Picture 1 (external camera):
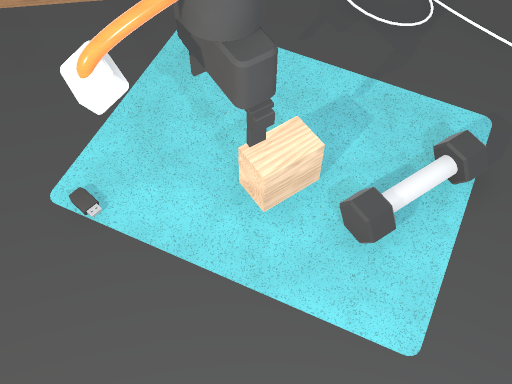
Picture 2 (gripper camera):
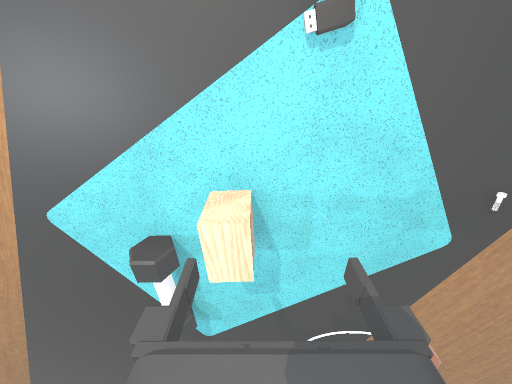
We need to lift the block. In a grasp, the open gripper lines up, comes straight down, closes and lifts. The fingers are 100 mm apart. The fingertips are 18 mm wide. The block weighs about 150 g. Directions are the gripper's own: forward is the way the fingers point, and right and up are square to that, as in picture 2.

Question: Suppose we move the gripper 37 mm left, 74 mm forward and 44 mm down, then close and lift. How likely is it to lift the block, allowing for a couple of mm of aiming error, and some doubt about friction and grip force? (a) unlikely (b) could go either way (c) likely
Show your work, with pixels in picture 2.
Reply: Open fingertips: (186, 242) and (278, 242)
Their height above the table: 44 mm
Way in: clear.
The fingers overlap it by 21 mm from their tips.
Width at the pads: 48 mm
Once gripped, the pads press on it head-on.
Weight: about 150 g
Center of mass: (231, 234), 3 mm horizontally from the middle of where it's gripped
The pads can hold that.
Answer: c
